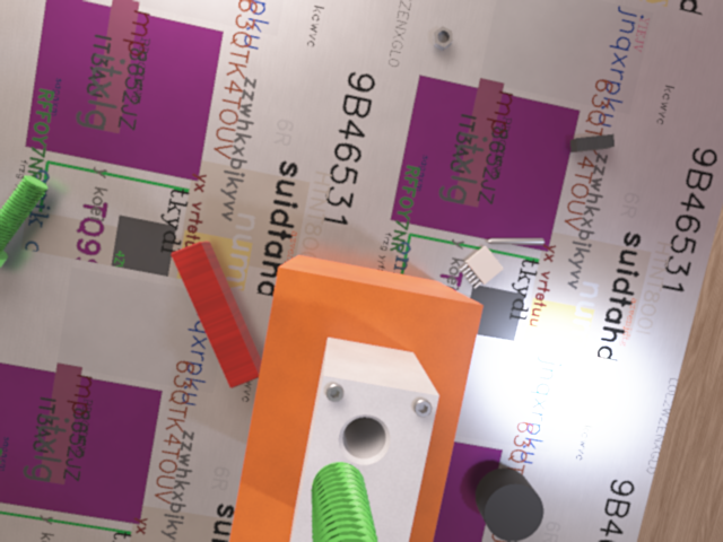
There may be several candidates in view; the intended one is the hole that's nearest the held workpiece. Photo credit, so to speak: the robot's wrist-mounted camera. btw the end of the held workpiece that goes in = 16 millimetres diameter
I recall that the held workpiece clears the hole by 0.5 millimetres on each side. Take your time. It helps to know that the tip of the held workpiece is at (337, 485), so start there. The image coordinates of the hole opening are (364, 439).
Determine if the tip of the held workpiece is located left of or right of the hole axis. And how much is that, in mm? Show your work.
Tip at (337, 485), hole at (364, 439)
Gap along the axis ≈ 42.2 mm
Pushed straight in, it lands at (338, 426)
Its miss has a component of 25.4 px left
Scale that way ≈ 2.61 px/mm
Offset = 25.4 / 2.61 = 9.7 mm
=> Left, 9.7 mm
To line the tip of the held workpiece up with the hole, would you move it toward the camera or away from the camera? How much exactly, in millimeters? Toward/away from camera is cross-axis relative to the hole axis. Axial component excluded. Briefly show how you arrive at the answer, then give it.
Tip at (337, 485), hole at (364, 439)
Gap along the axis ≈ 42.2 mm
Pushed straight in, it lands at (338, 426)
Its miss has a component of 14.7 px toward the camera
Scale that way ≈ 2.52 px/mm
Offset = 14.7 / 2.52 = 5.8 mm
=> Away, 5.8 mm
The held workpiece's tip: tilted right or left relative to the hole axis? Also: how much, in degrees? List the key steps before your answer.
Tip at (337, 485)
20 mm back along its center line: (343, 529)
If it were straight, that would be at (337, 528)
The difference has a component of 5.8 px right
At about 3.98 px/mm, that's 5.8 / 3.98 = 1.5 mm
Its tail end leans asin(1.5 / 20) = 4° that way, so its tip points left
=> Left, 4°
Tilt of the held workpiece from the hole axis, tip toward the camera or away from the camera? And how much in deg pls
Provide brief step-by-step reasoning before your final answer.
If it were straight, the held workpiece would be seen about 29° from end-on
It's seen about 31° from end-on
Its tail end leans 31 - 29 = 2° away from the camera, so its tip points toward the camera
=> Toward, 2°
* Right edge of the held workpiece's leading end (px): (362, 483)
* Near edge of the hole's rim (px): (363, 418)
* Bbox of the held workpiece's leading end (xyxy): [313, 462, 362, 509]
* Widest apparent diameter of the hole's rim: 44 px
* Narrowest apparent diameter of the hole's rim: 42 px
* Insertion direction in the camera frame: [-0.05, -0.08, 1.00]
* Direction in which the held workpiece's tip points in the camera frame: [-0.12, -0.10, 0.99]
